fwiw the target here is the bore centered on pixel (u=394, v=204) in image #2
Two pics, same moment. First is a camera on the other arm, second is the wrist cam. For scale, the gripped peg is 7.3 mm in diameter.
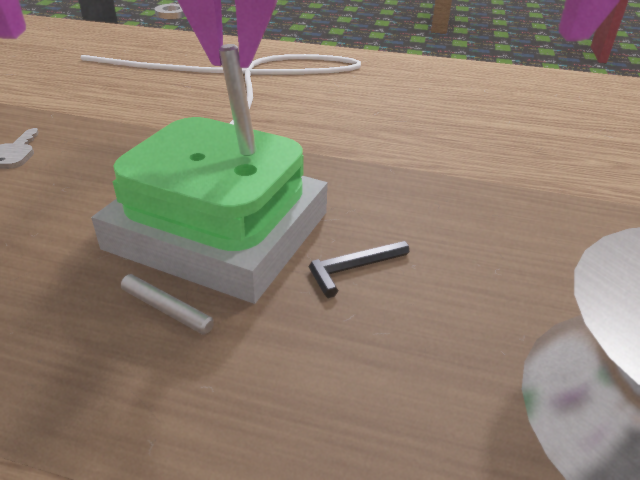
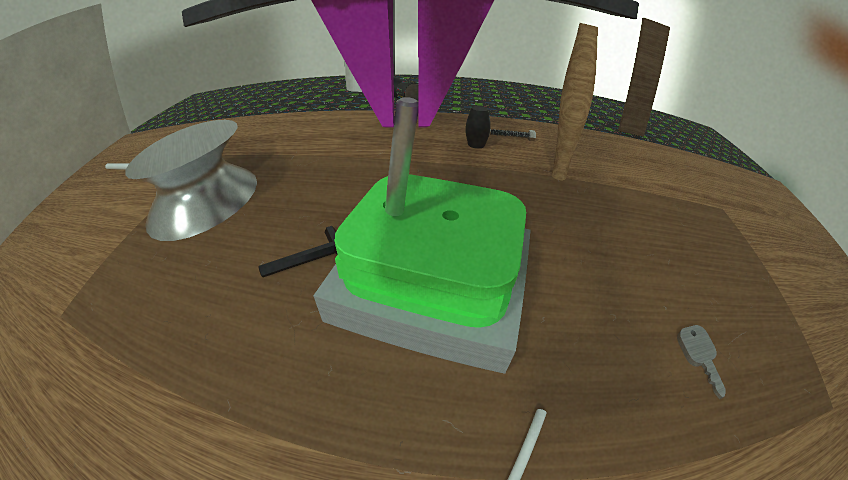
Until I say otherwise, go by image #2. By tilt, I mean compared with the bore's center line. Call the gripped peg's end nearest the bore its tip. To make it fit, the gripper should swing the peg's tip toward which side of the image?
Right
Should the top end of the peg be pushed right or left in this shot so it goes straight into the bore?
Left.
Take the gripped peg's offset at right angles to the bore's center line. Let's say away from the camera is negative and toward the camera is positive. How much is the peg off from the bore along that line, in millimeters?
+9 mm
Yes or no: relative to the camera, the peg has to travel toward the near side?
No
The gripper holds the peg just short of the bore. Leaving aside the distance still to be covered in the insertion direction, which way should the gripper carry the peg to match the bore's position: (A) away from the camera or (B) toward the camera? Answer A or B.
A
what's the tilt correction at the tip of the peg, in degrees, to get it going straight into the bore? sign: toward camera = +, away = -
+4°
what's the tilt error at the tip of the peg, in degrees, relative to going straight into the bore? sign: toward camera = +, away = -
-4°
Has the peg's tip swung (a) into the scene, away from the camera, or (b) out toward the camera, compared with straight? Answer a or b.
a
